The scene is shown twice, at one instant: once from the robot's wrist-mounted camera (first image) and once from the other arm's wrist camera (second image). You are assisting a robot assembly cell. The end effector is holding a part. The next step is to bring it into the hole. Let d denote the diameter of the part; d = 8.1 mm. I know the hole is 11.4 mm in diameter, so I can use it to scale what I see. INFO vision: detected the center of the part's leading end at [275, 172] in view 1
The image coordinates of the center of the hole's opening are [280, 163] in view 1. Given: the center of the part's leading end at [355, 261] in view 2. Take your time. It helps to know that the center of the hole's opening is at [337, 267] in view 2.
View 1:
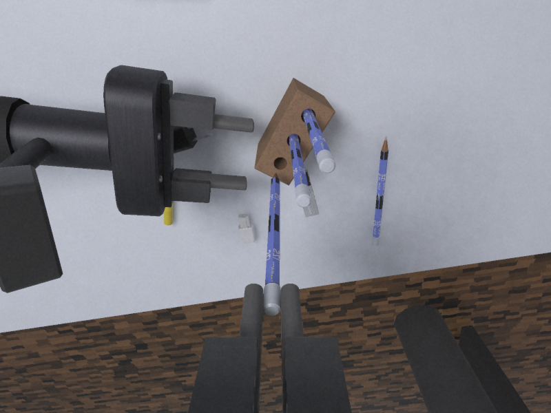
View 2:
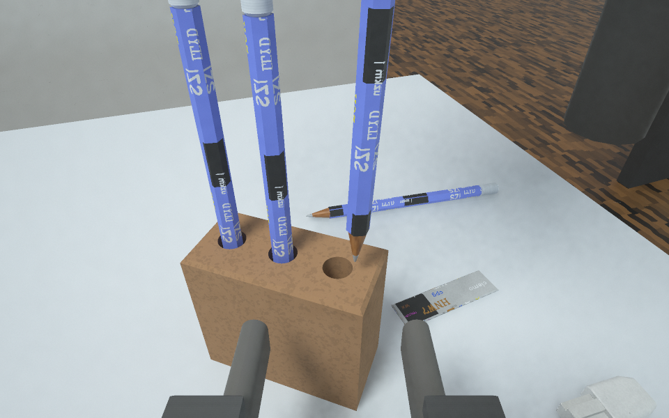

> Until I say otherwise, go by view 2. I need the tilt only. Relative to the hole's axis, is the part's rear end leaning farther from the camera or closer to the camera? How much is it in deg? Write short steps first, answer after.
Leading end at [355, 261]
50 mm back along its center line: [365, 138]
If it were straight, that would be at [360, 137]
The difference has a component of 0.7 px closer to the camera
At about 1.71 px/mm, that's 0.7 / 1.71 = 0.4 mm
Its rear end leans asin(0.4 / 50) = 0° that way
So: 0°
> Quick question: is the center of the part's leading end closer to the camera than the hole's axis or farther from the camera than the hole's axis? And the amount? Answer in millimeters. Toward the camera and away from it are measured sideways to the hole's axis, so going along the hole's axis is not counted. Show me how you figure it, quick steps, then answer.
View 2: leading end at [355, 261], hole at [337, 267]
View 1: leading end at [275, 172], hole at [280, 163]
Let g be the gap along the axis, d the offset away from view 2's camera, and s the offset to the right in view 2
s ≈ 6.3 mm
In view 2 it looks 2.3 mm out along the axis: 0.69 g + 0.72 d - 0.02 s = 2.3
In view 1 it looks -4.1 mm across the axis (right is positive): 0.97 d - 0.23 s = -4.1
Solving: g = 6.4 mm, d = -2.7 mm
So: 2.7 mm closer
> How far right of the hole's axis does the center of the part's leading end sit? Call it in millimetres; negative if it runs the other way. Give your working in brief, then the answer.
Leading end at [355, 261], hole at [337, 267]
Gap along the axis ≈ 6.4 mm
Pushed straight in, it lands at [354, 273]
Its miss has a component of 17.1 px right
Scale that way ≈ 2.69 px/mm
Offset = 17.1 / 2.69 = 6.4 mm
So: 6.4
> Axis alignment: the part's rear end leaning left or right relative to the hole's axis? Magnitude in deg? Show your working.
Leading end at [355, 261]
50 mm back along its center line: [365, 138]
If it were straight, that would be at [360, 137]
The difference has a component of 5.6 px right
At about 3.49 px/mm, that's 5.6 / 3.49 = 1.6 mm
Its rear end leans asin(1.6 / 50) = 2° that way, so its leading end points left
So: 2° right
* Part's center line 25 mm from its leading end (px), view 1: [275, 187]
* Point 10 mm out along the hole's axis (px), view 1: [280, 168]
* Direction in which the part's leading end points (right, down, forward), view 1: [0.01, -0.53, 0.85]
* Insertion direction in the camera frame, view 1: [0.00, -0.51, 0.86]
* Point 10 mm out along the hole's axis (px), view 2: [337, 248]
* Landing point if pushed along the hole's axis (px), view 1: [275, 169]
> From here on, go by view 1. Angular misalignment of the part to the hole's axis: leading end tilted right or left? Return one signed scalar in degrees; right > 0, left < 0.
1
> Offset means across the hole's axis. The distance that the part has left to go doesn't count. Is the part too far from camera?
Yes
